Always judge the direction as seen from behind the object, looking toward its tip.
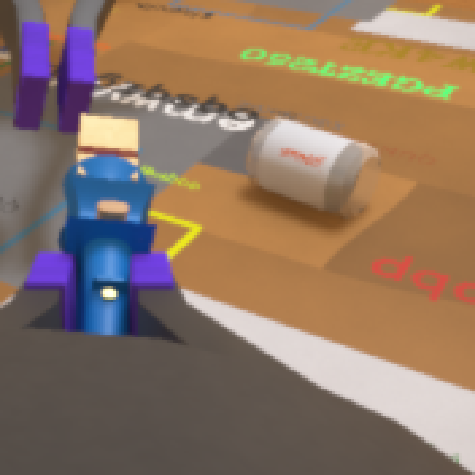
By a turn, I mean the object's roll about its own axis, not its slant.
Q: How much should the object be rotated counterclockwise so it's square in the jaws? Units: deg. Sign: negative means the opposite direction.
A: +7
